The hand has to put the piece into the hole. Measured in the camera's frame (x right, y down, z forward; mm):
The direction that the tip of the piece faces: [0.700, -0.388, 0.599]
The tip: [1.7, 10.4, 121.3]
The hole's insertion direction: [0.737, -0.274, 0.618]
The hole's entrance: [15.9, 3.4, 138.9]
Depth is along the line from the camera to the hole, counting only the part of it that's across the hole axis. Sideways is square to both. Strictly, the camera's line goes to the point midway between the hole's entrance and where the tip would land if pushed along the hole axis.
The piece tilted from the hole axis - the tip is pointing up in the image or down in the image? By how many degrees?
up, 7°
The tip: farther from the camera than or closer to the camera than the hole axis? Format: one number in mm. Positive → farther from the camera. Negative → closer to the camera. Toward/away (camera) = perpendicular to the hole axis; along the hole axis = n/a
-4.0
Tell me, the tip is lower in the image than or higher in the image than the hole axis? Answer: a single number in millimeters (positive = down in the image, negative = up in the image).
2.0
